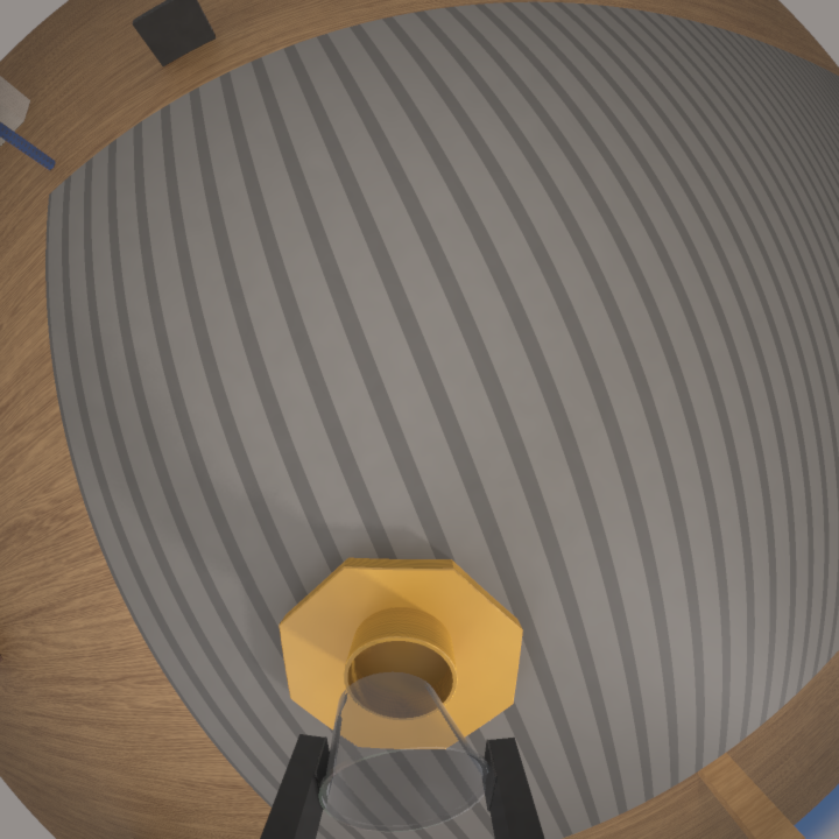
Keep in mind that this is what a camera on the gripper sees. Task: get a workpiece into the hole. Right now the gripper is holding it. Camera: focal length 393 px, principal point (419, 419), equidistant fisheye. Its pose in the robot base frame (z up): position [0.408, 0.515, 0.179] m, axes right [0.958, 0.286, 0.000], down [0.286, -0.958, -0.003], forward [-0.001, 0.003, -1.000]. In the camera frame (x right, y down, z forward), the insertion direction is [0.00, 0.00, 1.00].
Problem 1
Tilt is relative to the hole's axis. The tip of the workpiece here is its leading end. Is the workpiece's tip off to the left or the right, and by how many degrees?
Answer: The left, 11°
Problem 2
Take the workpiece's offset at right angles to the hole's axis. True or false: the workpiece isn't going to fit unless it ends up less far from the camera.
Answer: True
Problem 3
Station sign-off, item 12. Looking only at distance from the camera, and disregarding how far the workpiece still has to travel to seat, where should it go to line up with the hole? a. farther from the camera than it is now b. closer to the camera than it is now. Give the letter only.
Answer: b
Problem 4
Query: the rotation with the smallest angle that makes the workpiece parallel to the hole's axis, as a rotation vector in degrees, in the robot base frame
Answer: [1, -12, 0]
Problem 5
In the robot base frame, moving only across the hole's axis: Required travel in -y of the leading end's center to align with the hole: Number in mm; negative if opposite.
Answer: -8
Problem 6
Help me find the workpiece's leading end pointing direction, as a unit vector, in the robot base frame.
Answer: [-0.20, -0.01, -0.98]
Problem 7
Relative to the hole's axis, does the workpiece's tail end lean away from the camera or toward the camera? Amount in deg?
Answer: Away, 2°
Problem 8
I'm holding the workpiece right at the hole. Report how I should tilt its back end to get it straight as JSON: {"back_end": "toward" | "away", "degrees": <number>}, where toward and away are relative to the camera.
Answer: {"back_end": "toward", "degrees": 2}
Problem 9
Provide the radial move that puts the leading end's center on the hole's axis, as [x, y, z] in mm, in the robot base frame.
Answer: [2.6, 7.6, 0.0]
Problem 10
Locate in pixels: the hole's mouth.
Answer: (400, 682)
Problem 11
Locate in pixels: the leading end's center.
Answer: (387, 707)
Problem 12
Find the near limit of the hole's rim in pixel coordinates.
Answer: (404, 641)
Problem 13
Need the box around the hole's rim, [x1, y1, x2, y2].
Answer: [347, 640, 453, 718]
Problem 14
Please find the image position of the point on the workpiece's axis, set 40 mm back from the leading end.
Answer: (404, 782)
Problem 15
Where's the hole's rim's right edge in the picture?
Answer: (452, 685)
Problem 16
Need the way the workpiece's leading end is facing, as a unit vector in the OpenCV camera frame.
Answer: [-0.20, -0.04, 0.98]
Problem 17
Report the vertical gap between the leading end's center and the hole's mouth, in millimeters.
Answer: 10 mm
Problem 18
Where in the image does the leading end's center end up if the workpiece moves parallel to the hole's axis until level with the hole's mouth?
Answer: (389, 693)
